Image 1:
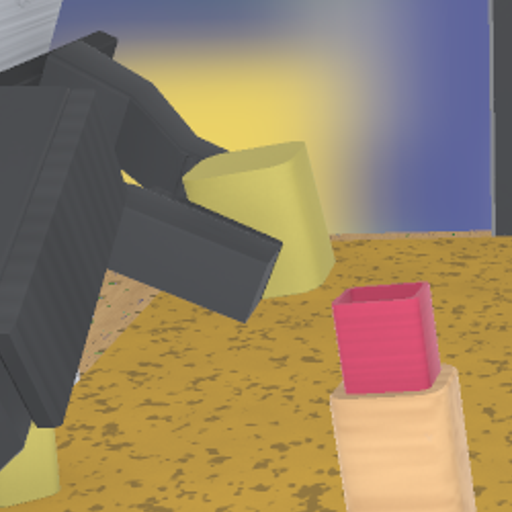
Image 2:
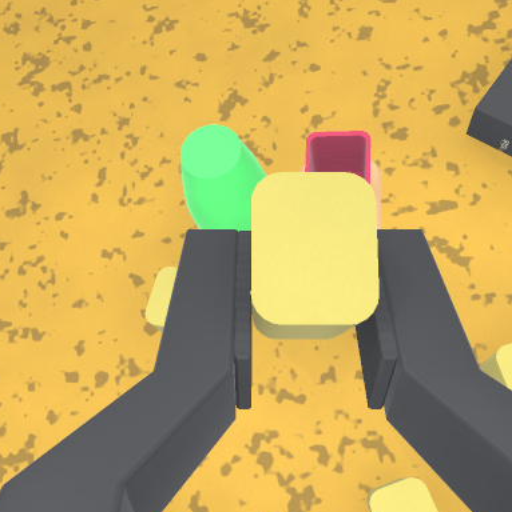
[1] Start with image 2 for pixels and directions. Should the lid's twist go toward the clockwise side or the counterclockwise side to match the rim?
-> clockwise

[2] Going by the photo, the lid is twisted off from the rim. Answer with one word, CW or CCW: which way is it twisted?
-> CCW

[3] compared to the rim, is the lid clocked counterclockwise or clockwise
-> counterclockwise

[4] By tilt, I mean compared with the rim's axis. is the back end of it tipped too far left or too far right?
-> right

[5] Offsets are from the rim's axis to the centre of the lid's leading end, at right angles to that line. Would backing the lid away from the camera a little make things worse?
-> No

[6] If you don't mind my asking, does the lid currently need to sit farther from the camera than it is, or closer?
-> farther

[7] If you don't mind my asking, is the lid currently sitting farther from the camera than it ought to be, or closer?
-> closer

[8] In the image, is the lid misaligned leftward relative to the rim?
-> Yes

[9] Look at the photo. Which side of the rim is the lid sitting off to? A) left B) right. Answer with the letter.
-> A

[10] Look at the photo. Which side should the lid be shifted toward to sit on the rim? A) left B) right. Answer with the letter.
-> B

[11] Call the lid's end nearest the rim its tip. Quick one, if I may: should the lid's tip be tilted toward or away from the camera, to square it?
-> Toward
